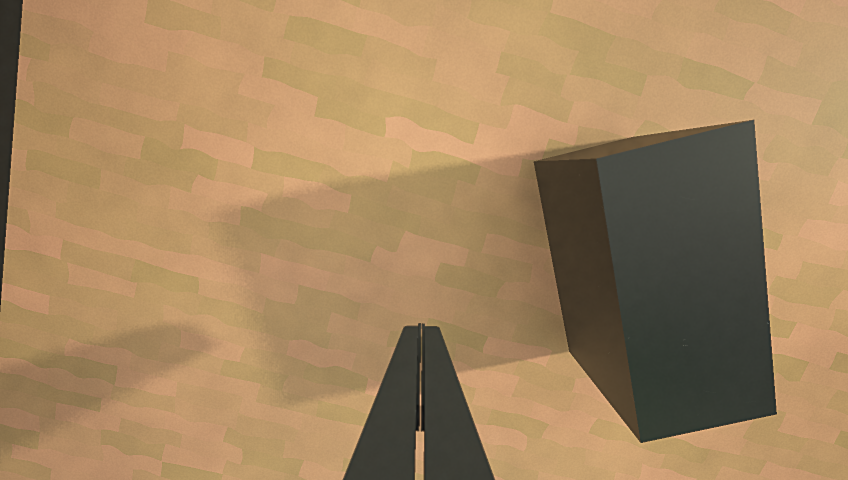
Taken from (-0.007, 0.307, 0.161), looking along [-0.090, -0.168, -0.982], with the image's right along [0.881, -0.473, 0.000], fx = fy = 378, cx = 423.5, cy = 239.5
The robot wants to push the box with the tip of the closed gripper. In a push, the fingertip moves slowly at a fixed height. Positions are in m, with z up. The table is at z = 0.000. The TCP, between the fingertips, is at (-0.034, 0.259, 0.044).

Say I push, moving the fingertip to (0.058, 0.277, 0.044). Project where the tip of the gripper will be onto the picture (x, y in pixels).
(661, 152)

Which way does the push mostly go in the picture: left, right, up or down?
right

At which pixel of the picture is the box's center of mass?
(635, 267)

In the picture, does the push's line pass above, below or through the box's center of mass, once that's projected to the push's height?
Above it

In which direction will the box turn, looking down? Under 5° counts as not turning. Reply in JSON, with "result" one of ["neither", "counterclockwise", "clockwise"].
{"result": "clockwise"}

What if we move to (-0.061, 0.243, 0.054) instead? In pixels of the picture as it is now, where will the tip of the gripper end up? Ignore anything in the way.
(368, 428)

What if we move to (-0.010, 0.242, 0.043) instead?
(508, 344)

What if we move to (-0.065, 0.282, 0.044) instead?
(304, 321)

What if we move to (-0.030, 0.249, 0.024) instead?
(441, 331)
